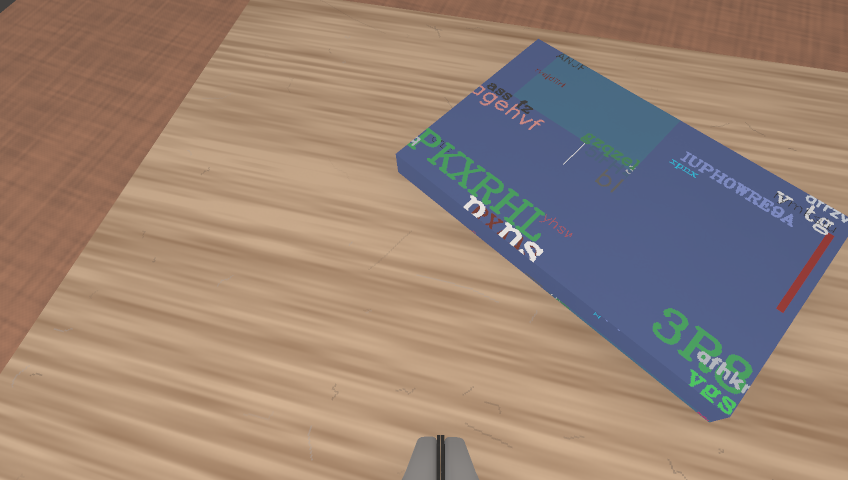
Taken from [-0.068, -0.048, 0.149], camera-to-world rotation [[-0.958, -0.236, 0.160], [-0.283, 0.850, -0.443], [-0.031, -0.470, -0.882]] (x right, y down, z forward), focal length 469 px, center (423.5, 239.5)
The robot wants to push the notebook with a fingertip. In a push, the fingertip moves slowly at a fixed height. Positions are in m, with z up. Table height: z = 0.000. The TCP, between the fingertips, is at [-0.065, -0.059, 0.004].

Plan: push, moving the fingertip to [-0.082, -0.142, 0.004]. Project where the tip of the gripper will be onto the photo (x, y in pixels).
[549, 216]

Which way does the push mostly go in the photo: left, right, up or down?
up

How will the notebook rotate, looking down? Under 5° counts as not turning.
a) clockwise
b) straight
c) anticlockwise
a
